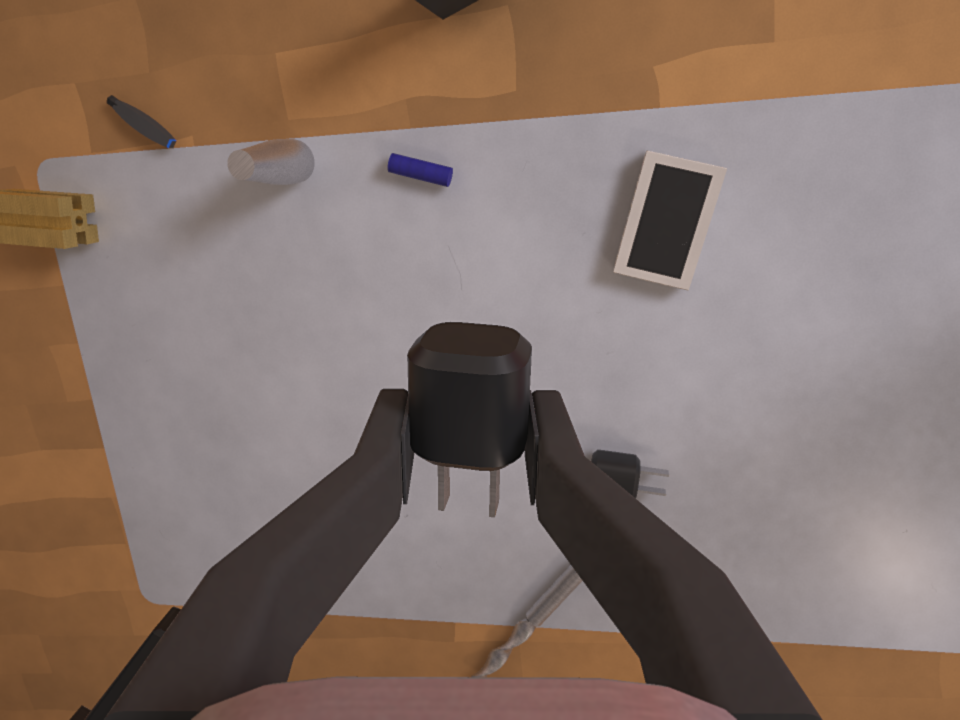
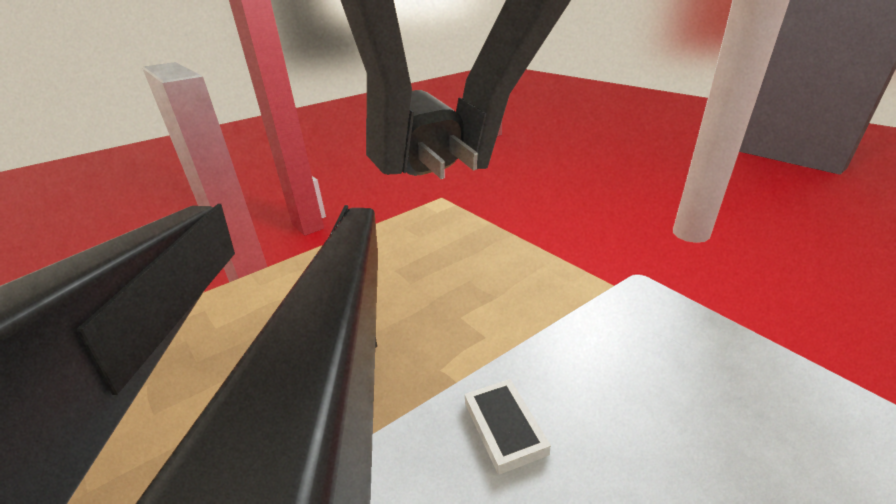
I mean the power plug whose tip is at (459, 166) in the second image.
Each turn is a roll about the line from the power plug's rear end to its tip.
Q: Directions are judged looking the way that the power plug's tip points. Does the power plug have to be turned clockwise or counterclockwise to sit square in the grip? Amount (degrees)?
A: Counterclockwise, 11 degrees
